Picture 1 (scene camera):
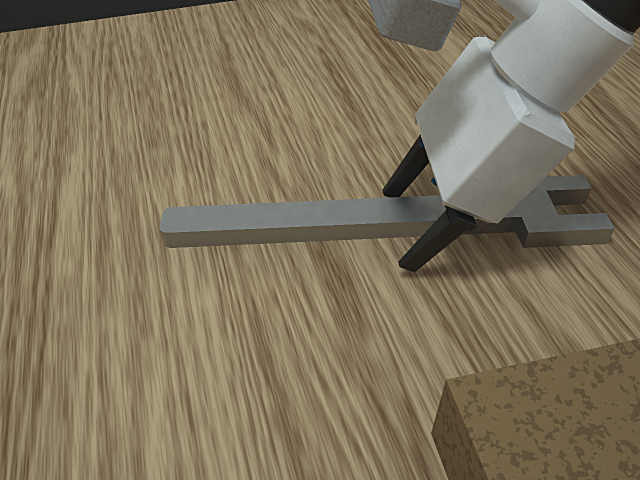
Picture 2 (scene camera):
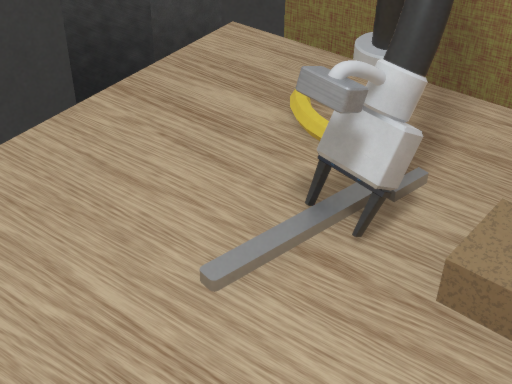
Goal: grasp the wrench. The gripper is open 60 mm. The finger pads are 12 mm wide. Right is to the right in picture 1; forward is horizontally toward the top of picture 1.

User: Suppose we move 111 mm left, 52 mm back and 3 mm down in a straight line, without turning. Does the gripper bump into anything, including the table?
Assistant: Yes
